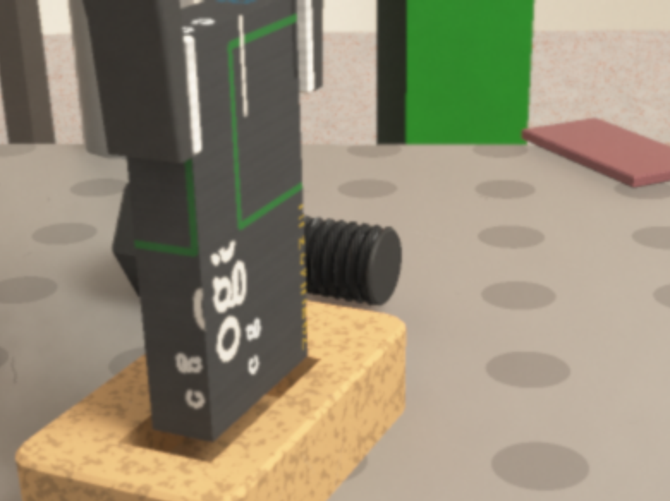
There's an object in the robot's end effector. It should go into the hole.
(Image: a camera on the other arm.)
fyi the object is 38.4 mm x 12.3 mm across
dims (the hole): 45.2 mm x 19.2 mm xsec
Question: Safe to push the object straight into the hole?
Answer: Yes. It's lined up and straight, so push it straight in.
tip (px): [234, 390]
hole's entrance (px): [225, 398]
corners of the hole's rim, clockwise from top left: [116, 442], [237, 344], [321, 359], [210, 463]
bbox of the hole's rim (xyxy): [116, 344, 321, 463]
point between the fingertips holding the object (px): [223, 117]
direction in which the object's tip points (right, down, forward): [0.02, 0.89, 0.46]
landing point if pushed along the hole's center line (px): [235, 400]
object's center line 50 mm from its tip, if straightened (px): [218, 128]
